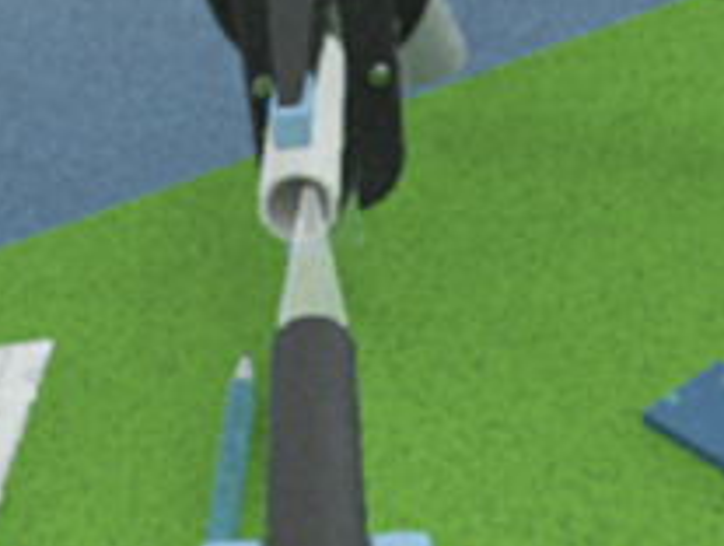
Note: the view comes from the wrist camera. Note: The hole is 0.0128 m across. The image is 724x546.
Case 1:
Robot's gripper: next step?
Swing the gripped dispenser's back end 2° left, pivoting on its tip. Shift the gripped dispenser 1.9 mm left and 6.6 mm away from the camera. Then push it straight in.
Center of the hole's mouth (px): (298, 207)
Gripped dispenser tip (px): (309, 192)
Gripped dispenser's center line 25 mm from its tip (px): (310, 259)
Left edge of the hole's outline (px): (265, 204)
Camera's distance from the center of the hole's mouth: 27.0 cm
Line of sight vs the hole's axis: 26°
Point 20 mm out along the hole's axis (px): (294, 257)
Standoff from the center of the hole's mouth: 6.8 mm
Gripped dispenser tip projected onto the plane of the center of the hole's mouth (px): (310, 176)
